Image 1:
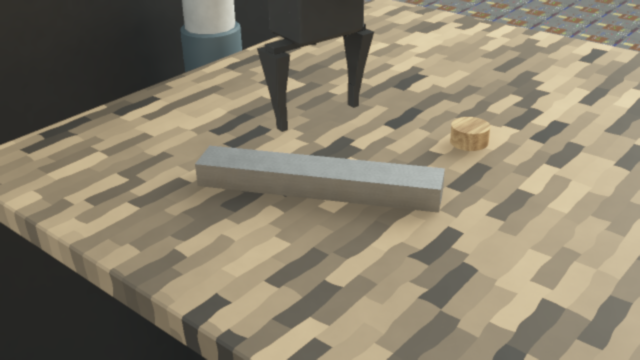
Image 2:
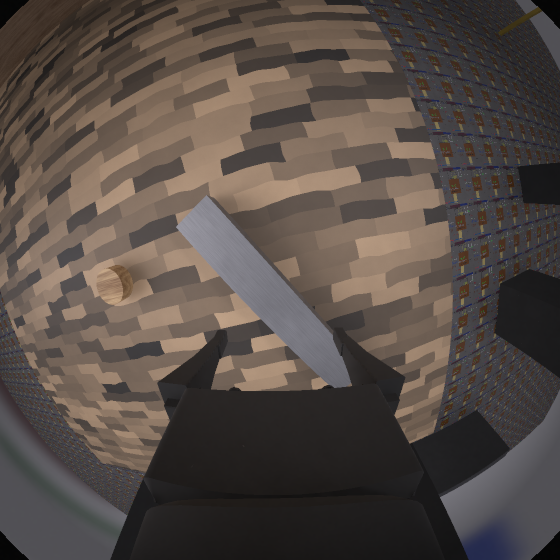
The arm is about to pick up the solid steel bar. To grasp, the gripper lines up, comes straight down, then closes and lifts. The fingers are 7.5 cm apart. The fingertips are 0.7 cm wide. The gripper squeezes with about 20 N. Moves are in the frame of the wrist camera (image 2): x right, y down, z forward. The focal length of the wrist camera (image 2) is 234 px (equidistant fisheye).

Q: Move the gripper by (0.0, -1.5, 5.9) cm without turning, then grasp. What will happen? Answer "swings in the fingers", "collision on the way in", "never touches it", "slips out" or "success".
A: slips out

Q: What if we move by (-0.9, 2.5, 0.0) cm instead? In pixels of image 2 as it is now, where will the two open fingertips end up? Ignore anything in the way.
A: (217, 368) and (319, 367)

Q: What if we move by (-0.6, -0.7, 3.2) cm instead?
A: (228, 319) and (318, 317)
